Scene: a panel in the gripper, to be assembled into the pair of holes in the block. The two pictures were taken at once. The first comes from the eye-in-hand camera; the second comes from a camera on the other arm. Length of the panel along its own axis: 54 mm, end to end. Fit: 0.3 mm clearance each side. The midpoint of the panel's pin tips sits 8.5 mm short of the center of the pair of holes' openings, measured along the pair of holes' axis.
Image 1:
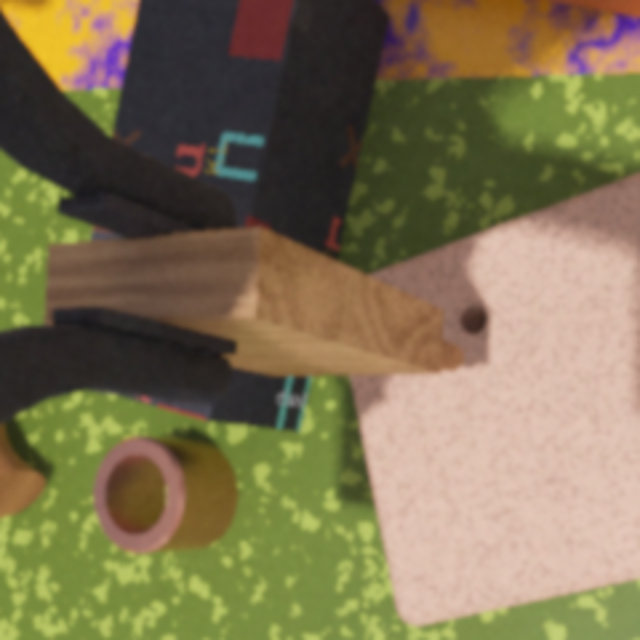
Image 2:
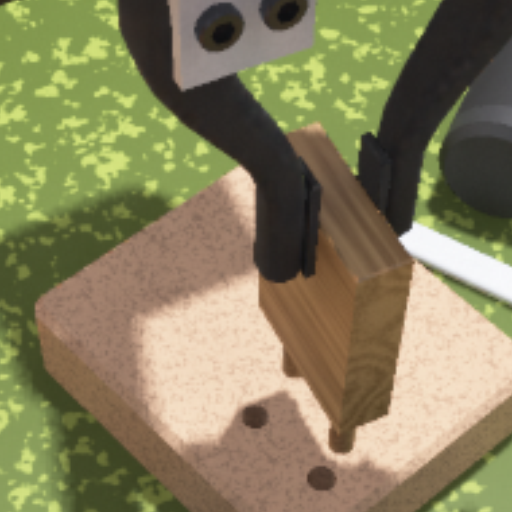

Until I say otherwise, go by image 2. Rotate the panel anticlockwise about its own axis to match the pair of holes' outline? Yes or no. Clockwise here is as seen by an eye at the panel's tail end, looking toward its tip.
Yes
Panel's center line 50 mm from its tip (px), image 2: (335, 216)
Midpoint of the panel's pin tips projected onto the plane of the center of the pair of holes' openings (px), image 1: (430, 367)
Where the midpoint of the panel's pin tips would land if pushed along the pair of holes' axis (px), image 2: (314, 433)
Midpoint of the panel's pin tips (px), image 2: (317, 407)
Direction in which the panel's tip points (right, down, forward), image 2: [-0.03, 0.48, 0.88]
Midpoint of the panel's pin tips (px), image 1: (405, 359)
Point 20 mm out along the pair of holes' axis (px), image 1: (365, 310)
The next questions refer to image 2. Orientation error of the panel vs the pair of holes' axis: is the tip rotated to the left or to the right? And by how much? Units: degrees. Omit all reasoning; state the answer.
0 deg
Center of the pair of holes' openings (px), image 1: (429, 334)
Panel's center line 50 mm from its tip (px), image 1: (171, 287)
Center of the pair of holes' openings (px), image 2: (287, 447)
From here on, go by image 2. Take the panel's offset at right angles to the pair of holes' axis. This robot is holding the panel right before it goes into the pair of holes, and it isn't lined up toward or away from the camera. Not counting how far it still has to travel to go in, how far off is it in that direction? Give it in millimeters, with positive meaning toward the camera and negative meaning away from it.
-3.4 mm
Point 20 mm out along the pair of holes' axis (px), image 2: (292, 382)
